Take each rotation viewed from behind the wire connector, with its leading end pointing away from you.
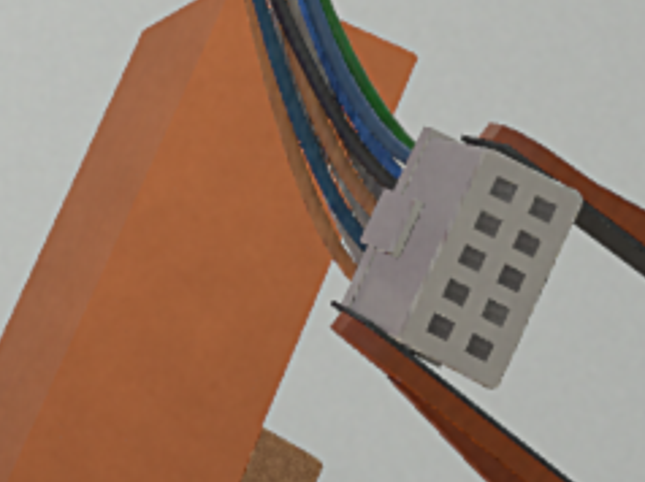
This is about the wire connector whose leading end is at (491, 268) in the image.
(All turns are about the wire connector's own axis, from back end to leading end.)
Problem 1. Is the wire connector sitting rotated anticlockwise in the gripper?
No
